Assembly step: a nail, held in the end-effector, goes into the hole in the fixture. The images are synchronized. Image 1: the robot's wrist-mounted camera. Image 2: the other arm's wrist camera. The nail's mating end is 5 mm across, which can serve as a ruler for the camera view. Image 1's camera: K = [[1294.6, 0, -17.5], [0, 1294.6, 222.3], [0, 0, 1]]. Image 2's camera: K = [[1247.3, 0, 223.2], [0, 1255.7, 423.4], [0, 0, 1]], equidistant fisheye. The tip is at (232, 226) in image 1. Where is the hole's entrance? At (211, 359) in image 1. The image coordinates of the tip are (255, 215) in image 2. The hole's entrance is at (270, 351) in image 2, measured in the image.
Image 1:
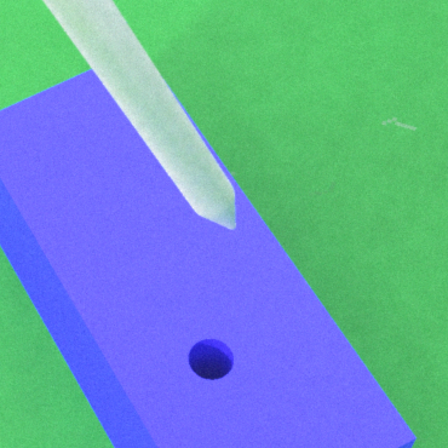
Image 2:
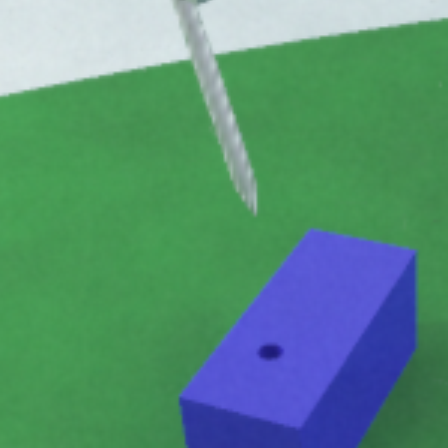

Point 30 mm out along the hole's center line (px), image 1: (221, 259)
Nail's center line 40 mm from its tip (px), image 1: (105, 40)
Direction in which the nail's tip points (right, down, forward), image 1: [0.45, 0.44, 0.78]
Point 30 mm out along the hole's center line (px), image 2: (261, 249)
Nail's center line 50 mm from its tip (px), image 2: (184, 5)
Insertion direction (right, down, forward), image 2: [0.09, 0.75, 0.66]
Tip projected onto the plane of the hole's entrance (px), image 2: (268, 355)
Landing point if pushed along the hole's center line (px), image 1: (216, 366)
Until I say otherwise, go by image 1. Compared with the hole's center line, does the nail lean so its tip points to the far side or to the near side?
Far side
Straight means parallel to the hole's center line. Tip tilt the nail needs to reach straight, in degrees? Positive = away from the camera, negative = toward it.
-5.2°
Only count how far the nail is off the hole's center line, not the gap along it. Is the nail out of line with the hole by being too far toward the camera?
Yes
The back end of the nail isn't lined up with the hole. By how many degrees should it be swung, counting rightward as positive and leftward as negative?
+19.8°
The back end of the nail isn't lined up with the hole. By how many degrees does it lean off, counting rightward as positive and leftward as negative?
-19.8°
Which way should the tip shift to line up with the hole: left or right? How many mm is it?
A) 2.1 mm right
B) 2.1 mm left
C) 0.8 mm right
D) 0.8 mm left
D
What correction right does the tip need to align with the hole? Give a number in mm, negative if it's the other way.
-0.8
